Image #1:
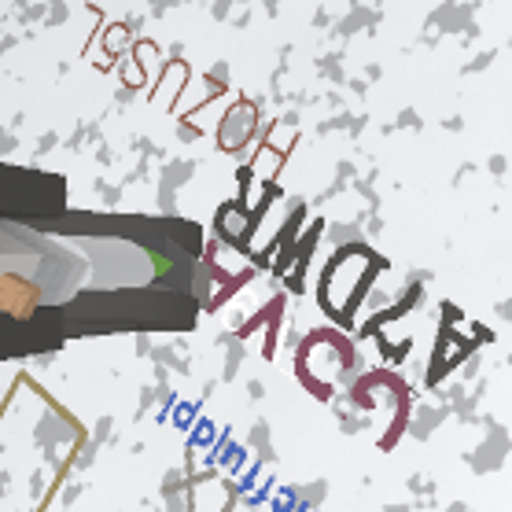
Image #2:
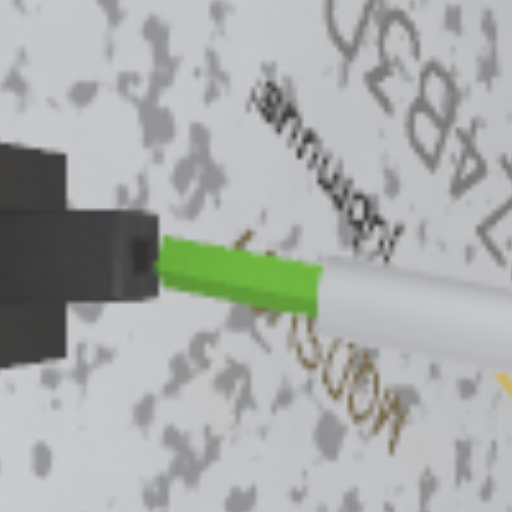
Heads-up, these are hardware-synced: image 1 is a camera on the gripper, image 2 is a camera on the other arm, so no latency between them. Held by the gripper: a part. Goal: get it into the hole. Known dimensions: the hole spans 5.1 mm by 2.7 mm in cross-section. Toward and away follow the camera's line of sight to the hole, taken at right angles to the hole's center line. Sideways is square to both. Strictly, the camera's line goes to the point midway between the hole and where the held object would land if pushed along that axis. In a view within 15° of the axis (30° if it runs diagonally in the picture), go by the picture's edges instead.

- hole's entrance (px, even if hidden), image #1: (132, 258)
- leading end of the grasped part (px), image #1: (155, 262)
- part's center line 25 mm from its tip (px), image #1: (93, 262)
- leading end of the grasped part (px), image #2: (163, 264)
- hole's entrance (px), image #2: (141, 255)
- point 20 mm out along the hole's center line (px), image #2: (409, 255)
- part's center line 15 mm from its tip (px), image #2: (357, 302)
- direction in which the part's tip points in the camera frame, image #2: [-0.93, -0.18, 0.33]
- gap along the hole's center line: 0.5 mm
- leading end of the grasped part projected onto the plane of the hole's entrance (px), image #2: (157, 264)
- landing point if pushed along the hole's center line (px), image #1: (157, 263)
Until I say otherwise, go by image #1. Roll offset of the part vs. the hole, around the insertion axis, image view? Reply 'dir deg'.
cw 28
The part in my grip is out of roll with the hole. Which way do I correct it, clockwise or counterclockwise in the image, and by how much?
Counterclockwise, by 28°.
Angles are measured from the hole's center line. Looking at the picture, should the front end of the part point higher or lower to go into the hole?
lower
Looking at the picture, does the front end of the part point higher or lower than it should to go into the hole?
higher
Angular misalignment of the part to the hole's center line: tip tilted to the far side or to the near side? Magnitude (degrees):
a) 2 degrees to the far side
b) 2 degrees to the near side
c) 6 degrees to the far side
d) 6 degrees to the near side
c
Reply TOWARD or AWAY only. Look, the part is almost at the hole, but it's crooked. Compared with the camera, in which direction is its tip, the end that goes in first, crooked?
AWAY
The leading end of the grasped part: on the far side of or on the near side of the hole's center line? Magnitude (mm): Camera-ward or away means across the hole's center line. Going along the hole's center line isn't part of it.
near side, 3.6 mm
